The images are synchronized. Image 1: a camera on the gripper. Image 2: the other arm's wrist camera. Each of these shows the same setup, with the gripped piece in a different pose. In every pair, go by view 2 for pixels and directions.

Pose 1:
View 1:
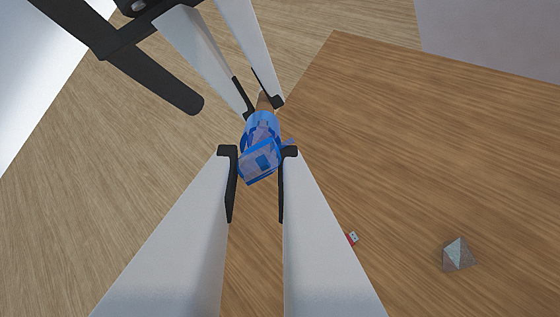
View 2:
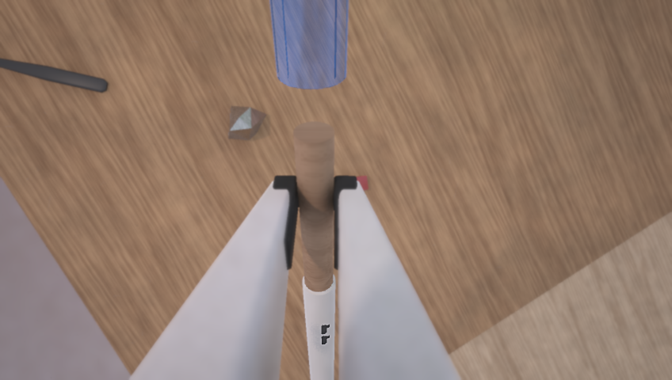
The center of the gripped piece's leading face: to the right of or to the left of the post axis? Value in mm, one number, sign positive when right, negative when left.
0.0

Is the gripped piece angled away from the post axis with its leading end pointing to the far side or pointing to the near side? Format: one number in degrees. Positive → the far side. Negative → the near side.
0

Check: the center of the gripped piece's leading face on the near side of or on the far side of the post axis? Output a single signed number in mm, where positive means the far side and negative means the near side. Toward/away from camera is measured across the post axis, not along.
0.0
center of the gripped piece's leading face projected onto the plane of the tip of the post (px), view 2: (313, 131)
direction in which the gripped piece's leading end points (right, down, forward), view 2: [-0.01, 0.76, 0.64]

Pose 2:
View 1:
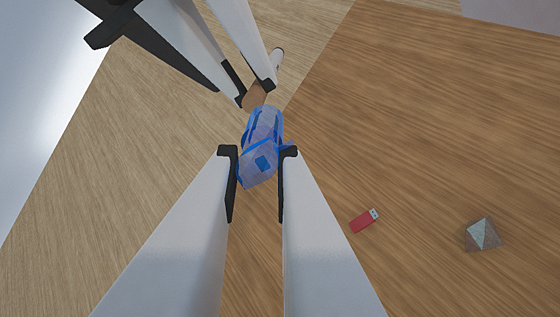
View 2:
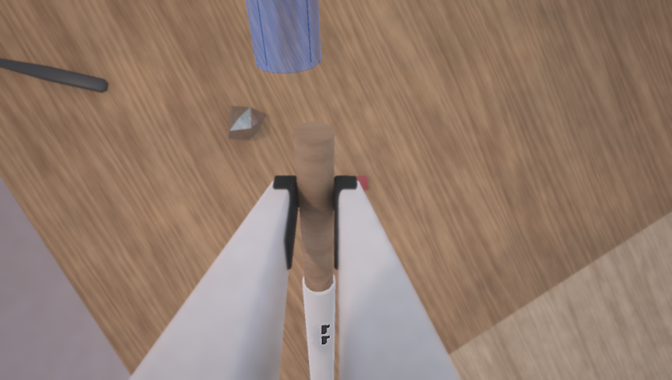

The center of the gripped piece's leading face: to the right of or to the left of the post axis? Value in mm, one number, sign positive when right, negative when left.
-4.2

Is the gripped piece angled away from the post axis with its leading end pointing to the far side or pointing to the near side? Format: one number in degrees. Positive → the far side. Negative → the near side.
-1

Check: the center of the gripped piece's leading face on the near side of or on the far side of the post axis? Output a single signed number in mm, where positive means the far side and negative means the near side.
6.2
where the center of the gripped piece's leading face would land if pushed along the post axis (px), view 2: (293, 117)
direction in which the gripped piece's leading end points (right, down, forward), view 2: [0.02, 0.78, 0.63]

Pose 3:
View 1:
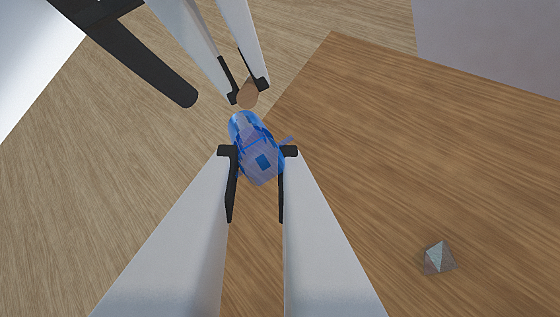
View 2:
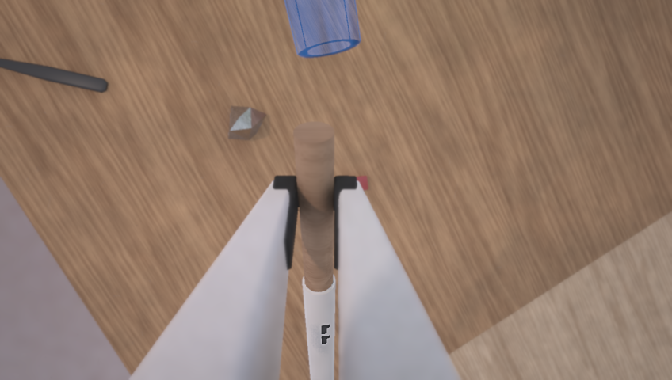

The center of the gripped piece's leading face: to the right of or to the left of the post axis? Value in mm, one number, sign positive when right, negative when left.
3.3

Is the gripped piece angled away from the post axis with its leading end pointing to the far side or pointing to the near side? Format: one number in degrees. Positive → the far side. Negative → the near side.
-6

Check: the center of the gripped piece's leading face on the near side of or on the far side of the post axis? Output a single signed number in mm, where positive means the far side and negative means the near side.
6.8
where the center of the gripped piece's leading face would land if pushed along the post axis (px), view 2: (329, 115)
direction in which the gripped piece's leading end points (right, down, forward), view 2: [0.18, 0.81, 0.55]

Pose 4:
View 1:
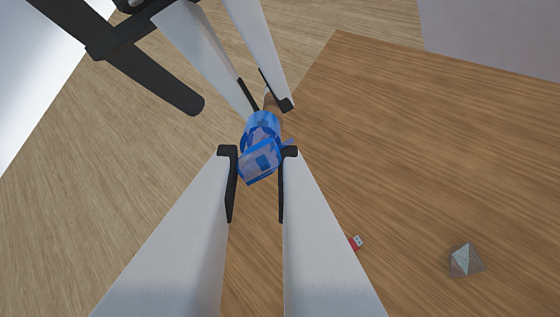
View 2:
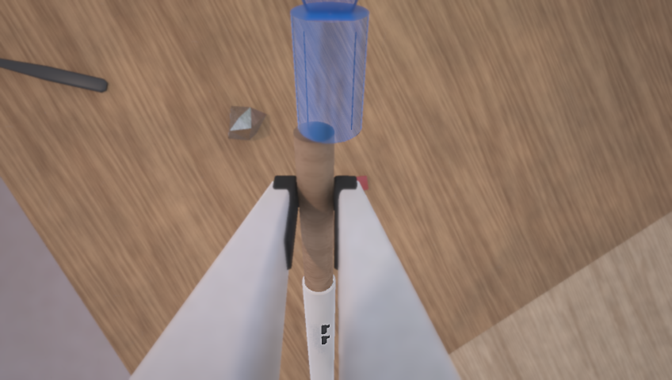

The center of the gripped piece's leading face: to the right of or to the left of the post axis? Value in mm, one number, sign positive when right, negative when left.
3.3

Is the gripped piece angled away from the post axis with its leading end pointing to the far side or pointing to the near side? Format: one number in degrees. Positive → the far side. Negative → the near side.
0

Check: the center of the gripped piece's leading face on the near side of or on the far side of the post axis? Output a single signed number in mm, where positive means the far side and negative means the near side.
-1.3
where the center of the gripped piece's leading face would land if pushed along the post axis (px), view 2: (329, 134)
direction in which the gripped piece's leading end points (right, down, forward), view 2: [-0.01, 0.76, 0.64]

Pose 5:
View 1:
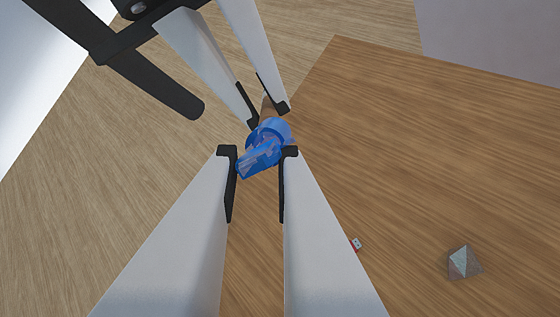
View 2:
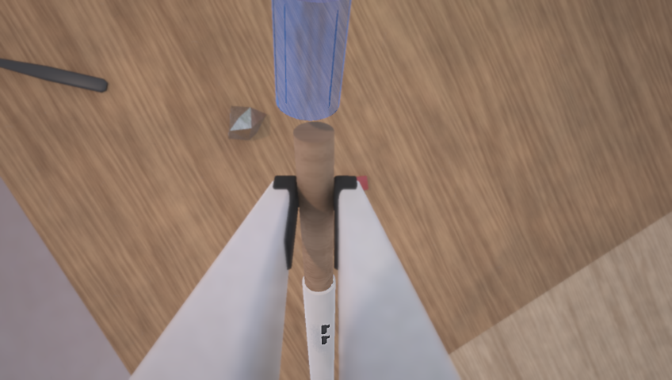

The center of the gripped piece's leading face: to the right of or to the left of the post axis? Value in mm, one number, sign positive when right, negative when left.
-1.0

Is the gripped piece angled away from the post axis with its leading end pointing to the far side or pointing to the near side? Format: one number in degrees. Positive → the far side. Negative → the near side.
8

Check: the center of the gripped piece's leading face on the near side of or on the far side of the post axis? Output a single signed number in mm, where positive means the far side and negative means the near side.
2.2
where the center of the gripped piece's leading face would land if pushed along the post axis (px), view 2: (309, 126)
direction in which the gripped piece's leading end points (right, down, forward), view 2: [-0.09, 0.67, 0.74]

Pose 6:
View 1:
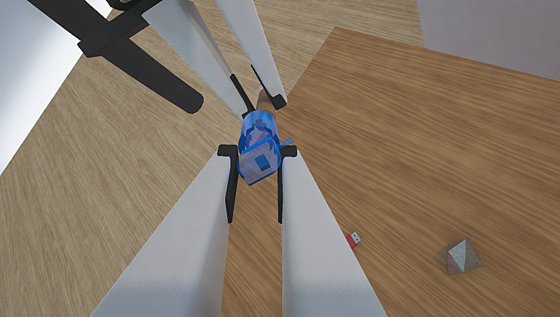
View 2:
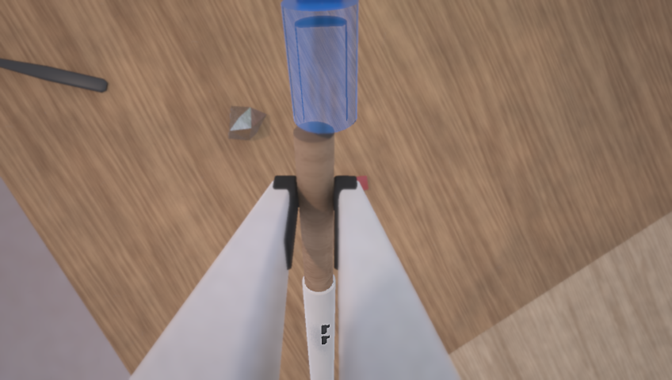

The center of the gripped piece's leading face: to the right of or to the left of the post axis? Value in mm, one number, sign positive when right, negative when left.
2.4

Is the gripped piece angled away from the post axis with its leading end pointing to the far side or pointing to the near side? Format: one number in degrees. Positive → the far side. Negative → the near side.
-1

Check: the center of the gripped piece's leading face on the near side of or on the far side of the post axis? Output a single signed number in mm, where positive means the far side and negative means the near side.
0.3
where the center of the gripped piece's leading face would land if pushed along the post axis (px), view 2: (325, 130)
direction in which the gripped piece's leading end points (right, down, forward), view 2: [0.03, 0.77, 0.63]
